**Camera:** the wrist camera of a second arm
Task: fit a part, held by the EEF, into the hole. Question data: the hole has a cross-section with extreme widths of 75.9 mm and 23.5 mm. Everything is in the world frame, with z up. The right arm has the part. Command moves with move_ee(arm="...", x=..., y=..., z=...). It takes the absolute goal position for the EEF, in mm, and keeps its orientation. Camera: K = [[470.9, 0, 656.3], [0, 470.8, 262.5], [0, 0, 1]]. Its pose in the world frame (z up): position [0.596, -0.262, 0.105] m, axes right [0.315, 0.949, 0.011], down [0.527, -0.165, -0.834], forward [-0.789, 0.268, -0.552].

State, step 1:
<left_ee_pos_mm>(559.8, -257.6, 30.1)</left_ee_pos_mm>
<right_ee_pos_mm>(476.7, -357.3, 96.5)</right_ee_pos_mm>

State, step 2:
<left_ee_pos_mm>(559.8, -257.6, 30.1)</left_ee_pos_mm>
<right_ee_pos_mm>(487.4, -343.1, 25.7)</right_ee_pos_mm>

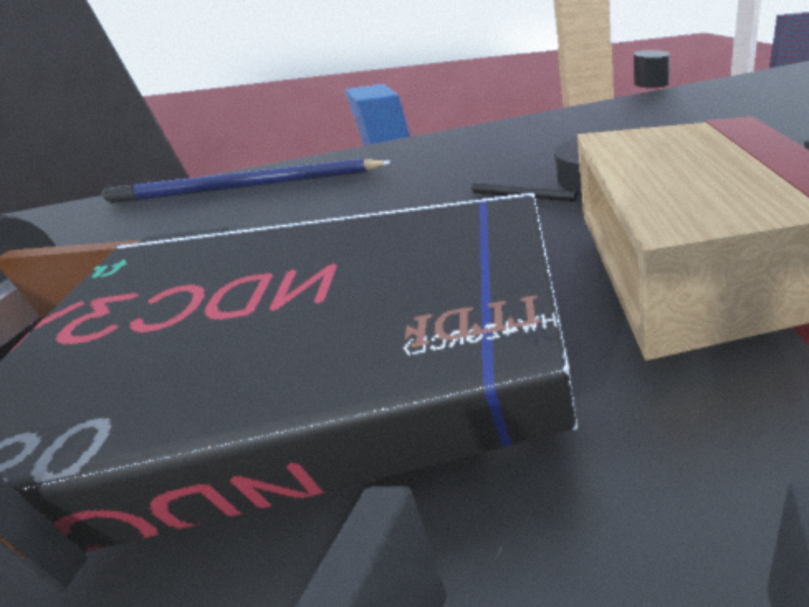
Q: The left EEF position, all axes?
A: (559.8, -257.6, 30.1)
